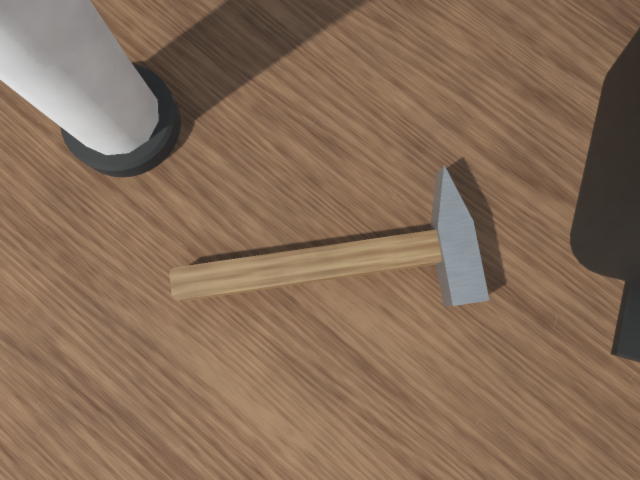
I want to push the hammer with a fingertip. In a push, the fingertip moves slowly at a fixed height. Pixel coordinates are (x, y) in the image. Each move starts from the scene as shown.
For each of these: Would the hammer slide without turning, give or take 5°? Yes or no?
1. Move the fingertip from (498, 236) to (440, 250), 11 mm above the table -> Yes
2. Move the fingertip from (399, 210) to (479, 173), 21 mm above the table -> No
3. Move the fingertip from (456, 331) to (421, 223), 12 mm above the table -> No
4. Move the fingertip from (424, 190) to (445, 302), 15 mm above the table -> No
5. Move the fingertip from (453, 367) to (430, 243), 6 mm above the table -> Yes
